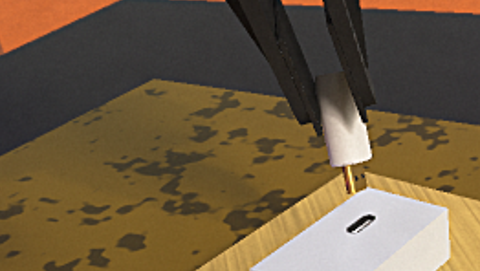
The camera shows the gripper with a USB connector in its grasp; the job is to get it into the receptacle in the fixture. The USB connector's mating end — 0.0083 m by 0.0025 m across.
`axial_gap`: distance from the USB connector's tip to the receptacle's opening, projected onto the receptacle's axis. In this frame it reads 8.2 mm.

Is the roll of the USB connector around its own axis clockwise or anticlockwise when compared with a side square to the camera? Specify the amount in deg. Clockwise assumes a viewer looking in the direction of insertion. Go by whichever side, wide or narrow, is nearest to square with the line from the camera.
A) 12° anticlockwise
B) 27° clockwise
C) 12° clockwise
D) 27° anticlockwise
B
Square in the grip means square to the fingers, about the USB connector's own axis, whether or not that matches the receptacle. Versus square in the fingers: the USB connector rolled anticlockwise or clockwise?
clockwise
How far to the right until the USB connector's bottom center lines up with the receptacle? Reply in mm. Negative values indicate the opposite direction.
-0.2
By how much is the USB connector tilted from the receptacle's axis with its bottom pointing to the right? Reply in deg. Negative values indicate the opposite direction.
5
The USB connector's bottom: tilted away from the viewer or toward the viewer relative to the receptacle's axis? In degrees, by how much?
toward, 22°
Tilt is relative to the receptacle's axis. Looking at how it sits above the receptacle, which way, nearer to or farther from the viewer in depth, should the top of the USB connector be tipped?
Toward the viewer
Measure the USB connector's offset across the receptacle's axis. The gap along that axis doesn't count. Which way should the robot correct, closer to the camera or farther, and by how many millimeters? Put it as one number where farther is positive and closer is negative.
-1.4 mm
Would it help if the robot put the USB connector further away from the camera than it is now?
No
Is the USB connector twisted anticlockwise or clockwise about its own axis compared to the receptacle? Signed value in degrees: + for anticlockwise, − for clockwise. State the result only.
15
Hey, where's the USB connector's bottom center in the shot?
[357, 191]
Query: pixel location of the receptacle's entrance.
[361, 223]
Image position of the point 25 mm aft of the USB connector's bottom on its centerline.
[335, 85]
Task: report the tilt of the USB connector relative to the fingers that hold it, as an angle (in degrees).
36°
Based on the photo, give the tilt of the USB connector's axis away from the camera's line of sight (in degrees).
84°
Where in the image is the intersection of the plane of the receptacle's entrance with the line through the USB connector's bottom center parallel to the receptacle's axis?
[361, 221]
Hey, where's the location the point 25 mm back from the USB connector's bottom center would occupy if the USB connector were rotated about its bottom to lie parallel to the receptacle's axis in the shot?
[345, 91]
